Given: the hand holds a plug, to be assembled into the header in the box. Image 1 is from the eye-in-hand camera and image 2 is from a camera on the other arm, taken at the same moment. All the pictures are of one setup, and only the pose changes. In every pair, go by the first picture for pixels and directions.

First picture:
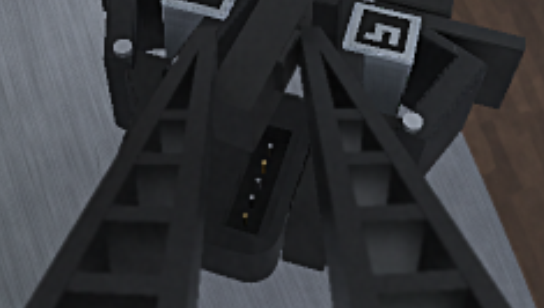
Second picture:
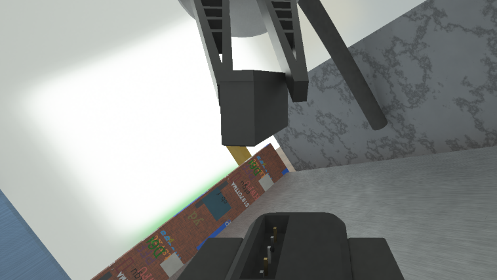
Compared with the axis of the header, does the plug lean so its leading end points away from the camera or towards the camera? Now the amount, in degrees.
Away, 3°

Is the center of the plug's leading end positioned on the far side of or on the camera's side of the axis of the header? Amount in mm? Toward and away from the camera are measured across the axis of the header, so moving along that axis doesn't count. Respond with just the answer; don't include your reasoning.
Far side, 1.7 mm

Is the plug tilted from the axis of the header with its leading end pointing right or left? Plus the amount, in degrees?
Right, 2°

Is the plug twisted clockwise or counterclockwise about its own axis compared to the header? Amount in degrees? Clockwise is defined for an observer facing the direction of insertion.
Clockwise, 7°

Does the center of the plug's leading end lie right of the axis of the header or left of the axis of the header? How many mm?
Right, 0.8 mm

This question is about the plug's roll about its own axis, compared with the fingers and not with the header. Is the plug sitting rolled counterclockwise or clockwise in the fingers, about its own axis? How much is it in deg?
Clockwise, 25°

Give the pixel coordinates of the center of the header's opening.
(258, 176)

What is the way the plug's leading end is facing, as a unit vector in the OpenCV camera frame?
[0.03, 0.60, 0.80]

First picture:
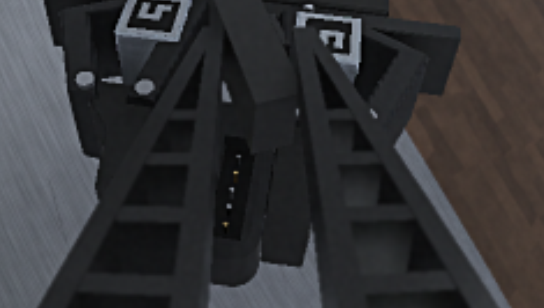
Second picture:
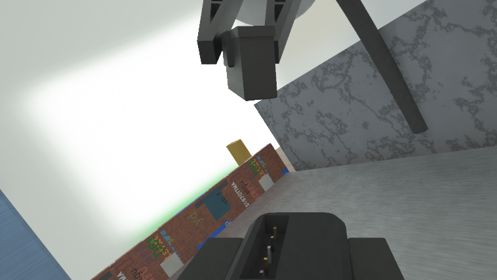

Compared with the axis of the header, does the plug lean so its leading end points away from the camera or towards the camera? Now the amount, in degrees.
Towards, 2°

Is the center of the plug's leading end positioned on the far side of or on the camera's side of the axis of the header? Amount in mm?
Camera's side, 2.4 mm

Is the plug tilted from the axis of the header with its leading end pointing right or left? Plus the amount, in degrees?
Left, 1°

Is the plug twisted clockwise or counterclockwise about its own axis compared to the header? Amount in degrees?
Counterclockwise, 26°

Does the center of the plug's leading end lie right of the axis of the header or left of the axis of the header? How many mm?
Right, 3.0 mm

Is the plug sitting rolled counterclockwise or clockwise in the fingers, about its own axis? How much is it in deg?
Counterclockwise, 18°

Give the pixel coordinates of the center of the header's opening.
(232, 185)

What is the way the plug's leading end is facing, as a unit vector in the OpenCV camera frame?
[-0.04, 0.68, 0.73]

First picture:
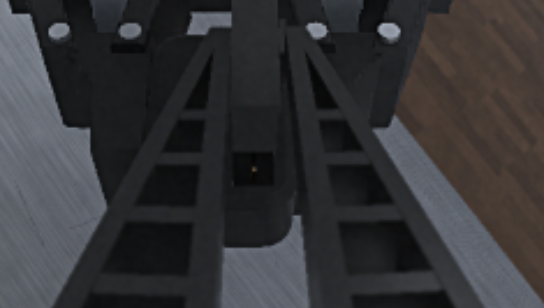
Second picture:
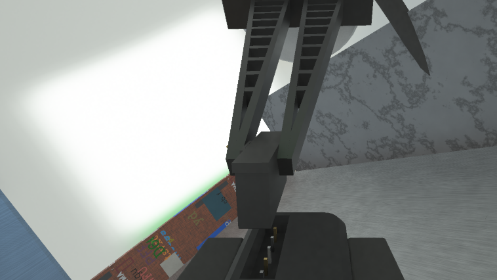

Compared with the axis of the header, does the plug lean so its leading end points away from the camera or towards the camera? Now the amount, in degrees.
0°

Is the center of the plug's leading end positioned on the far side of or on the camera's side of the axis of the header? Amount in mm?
0.0 mm

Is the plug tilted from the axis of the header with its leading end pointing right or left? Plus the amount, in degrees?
0°

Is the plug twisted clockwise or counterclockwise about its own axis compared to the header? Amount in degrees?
0°

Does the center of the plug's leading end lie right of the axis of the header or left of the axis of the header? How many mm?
0.0 mm

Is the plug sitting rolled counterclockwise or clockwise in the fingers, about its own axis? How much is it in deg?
0°

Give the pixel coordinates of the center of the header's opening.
(253, 124)

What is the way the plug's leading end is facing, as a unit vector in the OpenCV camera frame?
[0.00, 0.65, 0.76]
